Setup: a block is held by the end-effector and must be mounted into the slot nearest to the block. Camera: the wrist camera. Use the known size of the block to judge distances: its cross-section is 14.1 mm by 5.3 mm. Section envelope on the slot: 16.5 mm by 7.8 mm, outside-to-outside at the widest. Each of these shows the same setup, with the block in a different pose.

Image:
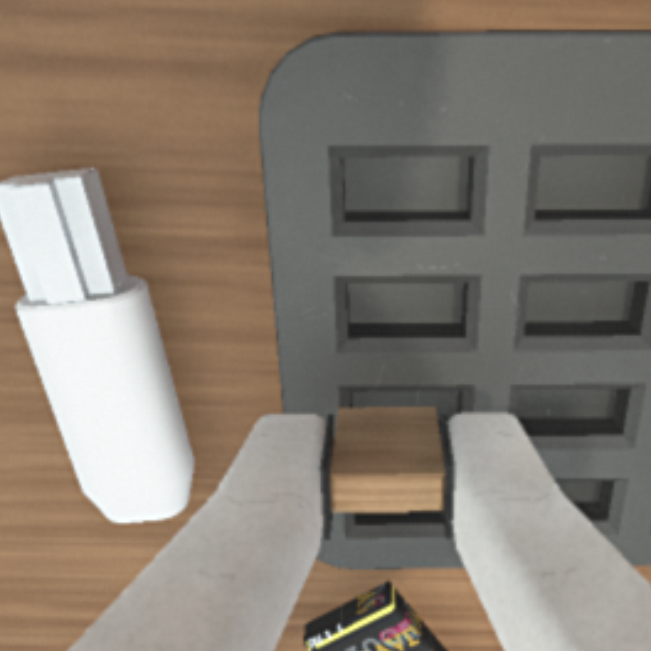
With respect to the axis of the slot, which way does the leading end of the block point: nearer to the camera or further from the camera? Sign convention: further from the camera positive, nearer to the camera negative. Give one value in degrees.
2

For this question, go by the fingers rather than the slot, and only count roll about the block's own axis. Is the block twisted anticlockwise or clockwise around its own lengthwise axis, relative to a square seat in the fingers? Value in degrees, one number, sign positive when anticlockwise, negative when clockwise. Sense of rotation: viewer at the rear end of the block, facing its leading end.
0

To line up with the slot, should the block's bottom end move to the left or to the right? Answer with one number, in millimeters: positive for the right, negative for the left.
2.9
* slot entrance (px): [406, 419]

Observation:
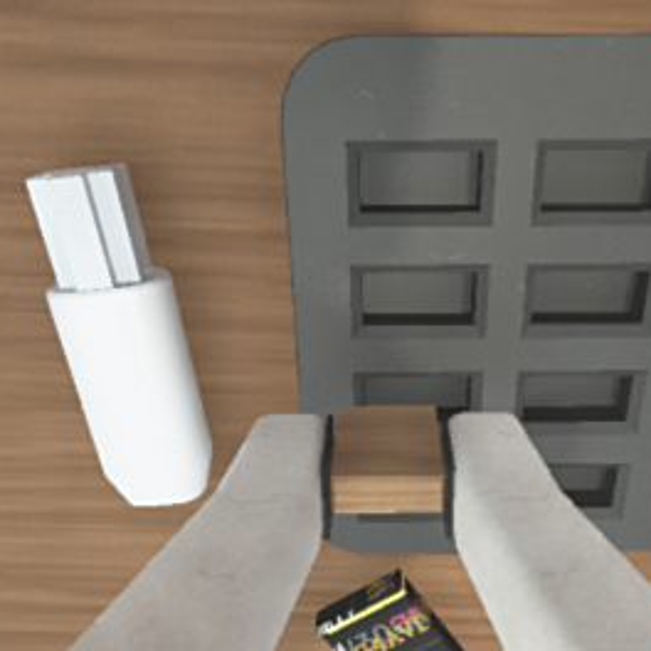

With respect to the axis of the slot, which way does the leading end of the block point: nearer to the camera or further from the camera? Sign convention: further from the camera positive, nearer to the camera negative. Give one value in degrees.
-1

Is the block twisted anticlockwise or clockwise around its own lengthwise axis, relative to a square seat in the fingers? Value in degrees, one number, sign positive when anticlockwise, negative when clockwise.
0

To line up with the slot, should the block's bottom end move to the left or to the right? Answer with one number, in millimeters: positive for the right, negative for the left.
4.8
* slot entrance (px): [417, 405]

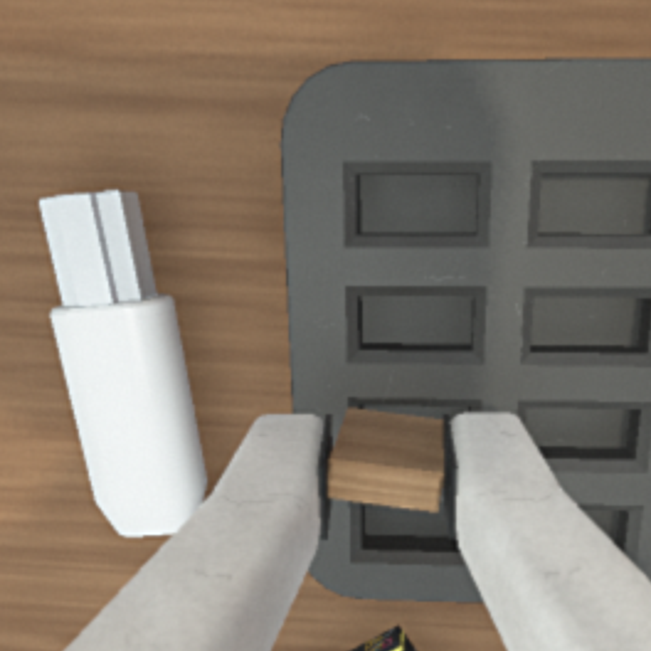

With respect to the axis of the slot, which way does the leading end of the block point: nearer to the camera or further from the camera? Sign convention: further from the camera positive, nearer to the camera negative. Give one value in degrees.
-3

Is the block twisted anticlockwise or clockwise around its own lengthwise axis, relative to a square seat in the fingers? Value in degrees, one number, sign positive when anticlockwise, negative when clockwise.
-7

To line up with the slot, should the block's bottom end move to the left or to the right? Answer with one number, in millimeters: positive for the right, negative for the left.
3.1
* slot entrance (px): [414, 434]

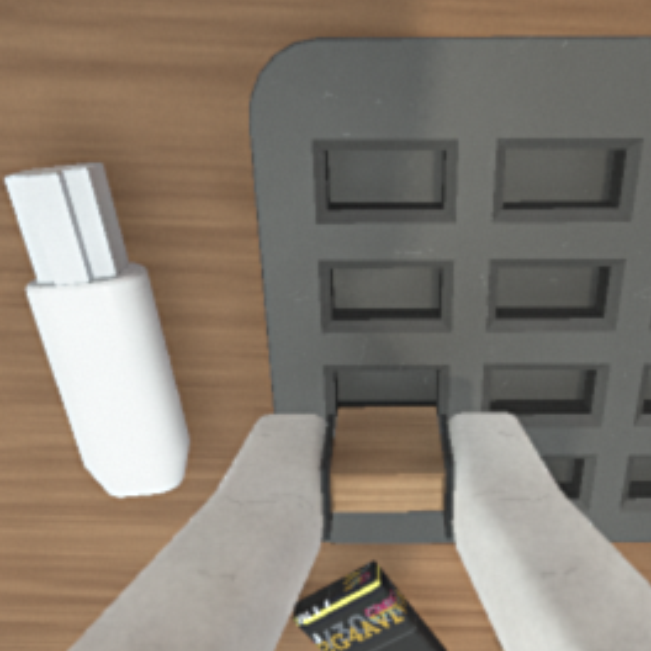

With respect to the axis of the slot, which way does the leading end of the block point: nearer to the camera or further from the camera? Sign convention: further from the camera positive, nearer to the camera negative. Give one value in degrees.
0

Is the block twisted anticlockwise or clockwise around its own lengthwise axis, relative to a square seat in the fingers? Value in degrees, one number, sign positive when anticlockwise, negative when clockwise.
0

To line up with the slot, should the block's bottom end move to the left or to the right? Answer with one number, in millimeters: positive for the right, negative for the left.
0.0
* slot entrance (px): [387, 397]

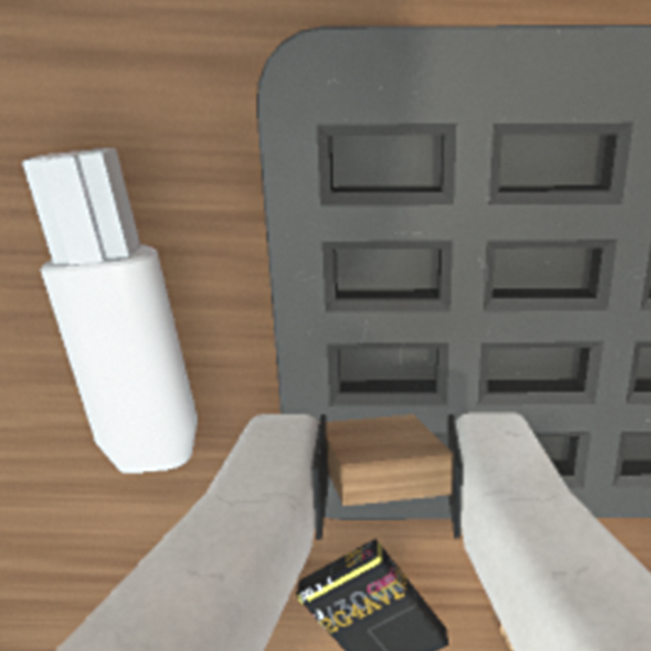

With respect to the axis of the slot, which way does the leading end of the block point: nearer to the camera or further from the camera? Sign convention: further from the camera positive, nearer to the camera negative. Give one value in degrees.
10

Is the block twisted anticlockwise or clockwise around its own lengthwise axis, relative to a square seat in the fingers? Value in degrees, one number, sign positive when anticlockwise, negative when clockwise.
1

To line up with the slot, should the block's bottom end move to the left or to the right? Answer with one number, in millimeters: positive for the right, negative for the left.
3.2
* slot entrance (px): [388, 375]
